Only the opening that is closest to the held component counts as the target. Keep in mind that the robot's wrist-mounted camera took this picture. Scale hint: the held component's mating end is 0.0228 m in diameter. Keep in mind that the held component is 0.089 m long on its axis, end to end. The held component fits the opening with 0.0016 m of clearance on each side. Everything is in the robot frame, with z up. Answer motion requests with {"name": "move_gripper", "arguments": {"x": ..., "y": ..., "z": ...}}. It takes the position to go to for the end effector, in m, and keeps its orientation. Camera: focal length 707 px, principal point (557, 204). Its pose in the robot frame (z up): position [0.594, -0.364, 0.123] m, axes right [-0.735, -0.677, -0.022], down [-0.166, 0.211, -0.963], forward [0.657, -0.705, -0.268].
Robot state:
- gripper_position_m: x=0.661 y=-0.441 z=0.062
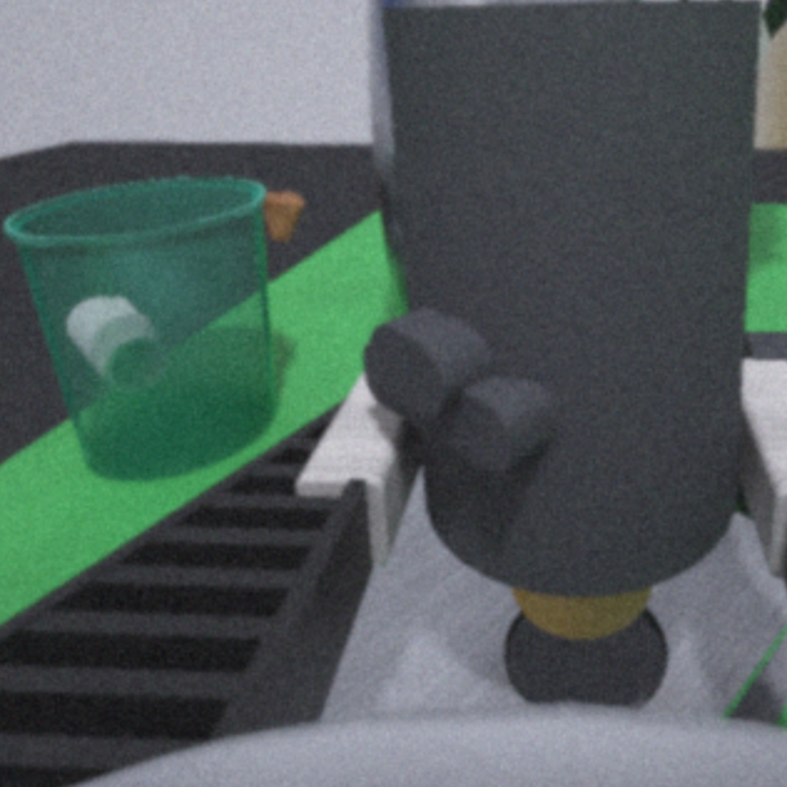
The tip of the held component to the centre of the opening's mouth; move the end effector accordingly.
{"name": "move_gripper", "arguments": {"x": 0.660, "y": -0.441, "z": 0.050}}
